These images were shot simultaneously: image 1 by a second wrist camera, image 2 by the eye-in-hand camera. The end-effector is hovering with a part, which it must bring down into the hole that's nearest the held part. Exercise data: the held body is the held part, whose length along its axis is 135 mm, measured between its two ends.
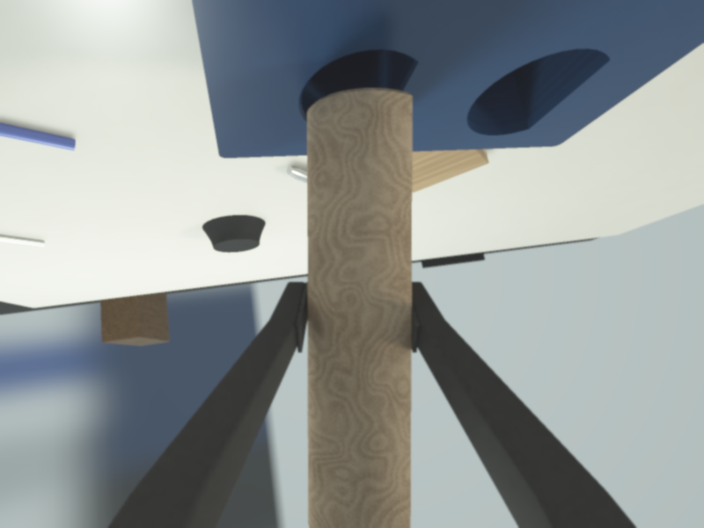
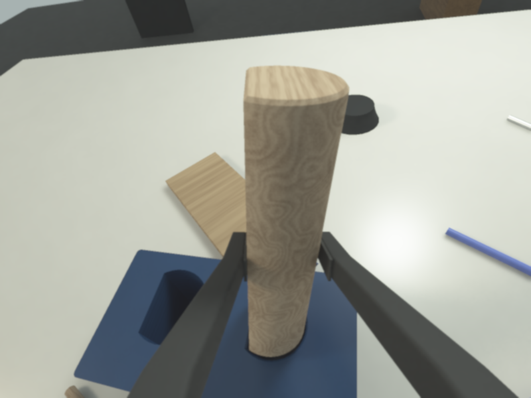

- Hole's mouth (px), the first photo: (362, 98)
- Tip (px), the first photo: (368, 113)
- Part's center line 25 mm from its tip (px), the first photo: (368, 189)
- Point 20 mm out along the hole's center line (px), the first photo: (373, 152)
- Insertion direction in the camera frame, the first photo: [-0.16, -0.97, 0.20]
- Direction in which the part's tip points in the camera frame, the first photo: [0.00, -1.00, -0.02]
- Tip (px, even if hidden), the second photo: (269, 322)
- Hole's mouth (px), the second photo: (271, 321)
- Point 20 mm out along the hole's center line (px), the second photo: (267, 310)
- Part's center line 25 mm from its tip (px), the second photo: (270, 296)
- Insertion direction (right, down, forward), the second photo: [0.15, 0.63, 0.76]
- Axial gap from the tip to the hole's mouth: 7.1 mm
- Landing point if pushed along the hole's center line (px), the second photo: (270, 325)
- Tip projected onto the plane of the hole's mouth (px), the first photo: (364, 94)

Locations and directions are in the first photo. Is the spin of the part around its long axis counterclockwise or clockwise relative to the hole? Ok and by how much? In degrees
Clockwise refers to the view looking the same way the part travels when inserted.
Counterclockwise, 14 deg

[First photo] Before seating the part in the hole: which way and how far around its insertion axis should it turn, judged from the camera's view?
clockwise 14°

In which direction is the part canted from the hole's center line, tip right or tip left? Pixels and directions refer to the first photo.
Right

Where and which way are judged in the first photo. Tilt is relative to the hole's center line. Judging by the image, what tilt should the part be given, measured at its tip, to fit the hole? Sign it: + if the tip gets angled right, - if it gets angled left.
-11°

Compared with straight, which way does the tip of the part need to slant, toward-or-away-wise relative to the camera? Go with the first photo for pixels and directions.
Away from the camera

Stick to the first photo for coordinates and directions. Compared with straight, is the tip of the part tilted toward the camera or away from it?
The tip is tilted 12° toward the camera.

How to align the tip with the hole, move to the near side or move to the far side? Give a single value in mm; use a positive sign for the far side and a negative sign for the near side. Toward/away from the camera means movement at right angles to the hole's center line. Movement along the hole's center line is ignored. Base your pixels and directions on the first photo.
2.2

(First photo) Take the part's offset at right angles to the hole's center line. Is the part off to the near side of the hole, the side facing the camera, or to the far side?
near

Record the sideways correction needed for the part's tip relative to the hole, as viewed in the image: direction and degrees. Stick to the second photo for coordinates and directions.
Right, 13°

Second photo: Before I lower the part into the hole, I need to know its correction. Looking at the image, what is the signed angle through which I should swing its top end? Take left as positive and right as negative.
13°

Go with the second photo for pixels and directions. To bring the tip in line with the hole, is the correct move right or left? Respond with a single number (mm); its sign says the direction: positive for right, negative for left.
1.3

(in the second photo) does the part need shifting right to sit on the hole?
yes
